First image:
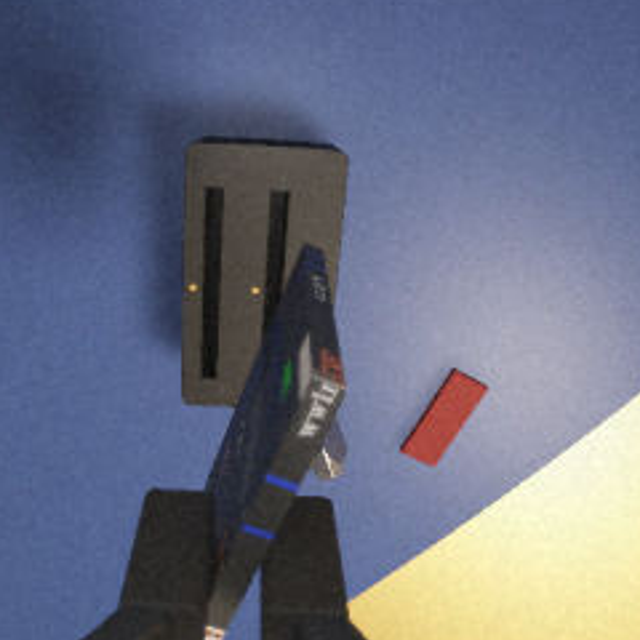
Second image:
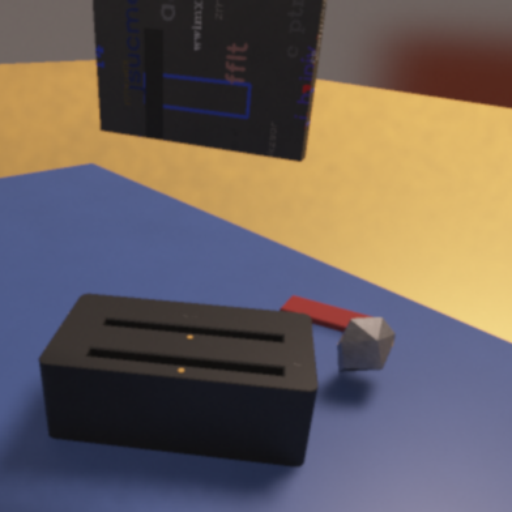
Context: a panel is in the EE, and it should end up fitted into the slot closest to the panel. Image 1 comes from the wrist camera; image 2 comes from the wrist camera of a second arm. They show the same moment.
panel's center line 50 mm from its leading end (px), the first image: (245, 492)
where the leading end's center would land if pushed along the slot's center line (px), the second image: (190, 334)
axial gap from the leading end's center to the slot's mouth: 68.2 mm

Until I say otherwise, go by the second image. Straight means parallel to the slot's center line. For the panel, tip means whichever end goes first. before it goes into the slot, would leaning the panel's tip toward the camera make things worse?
no

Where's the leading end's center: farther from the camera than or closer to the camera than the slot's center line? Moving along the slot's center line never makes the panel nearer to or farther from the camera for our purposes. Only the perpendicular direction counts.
closer

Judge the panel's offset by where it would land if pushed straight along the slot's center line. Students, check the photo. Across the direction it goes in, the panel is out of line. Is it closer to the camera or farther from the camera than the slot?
Closer
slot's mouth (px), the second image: (192, 329)
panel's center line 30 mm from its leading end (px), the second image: (200, 33)
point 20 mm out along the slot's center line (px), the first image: (273, 310)
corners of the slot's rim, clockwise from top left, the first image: (271, 191), (288, 192), (274, 382), (259, 381)

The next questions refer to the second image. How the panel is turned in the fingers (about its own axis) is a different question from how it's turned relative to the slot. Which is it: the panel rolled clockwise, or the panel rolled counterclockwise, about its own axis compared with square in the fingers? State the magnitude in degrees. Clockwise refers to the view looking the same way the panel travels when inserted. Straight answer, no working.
clockwise, 17.4°

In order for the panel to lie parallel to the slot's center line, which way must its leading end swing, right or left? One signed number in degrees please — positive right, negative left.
-0.2
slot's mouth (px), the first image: (273, 291)
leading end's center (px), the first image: (259, 372)
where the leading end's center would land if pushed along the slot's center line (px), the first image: (262, 290)
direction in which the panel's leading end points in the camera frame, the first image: [0.05, -0.53, 0.84]

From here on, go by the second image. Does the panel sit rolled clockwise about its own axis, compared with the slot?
yes
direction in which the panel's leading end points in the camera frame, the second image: [-0.03, 0.85, 0.53]
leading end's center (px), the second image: (197, 144)
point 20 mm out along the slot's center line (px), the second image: (193, 281)
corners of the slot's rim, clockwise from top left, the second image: (105, 317), (282, 334), (282, 342), (102, 324)
